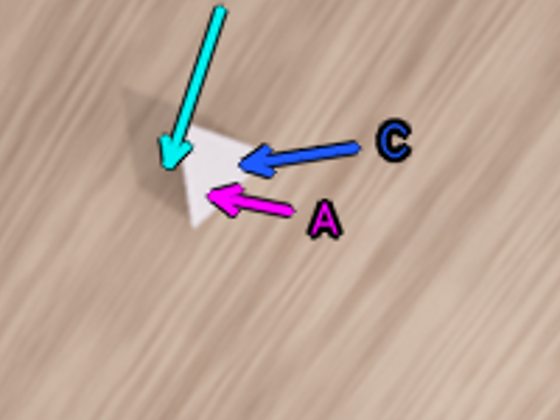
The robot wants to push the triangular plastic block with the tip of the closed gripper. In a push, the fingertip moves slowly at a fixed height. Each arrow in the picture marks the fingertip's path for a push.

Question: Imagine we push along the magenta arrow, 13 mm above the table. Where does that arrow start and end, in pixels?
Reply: From [288, 211] to [213, 196]

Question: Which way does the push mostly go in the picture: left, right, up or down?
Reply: left

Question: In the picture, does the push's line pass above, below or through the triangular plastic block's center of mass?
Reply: Below it

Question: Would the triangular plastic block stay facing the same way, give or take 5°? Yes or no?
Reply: No
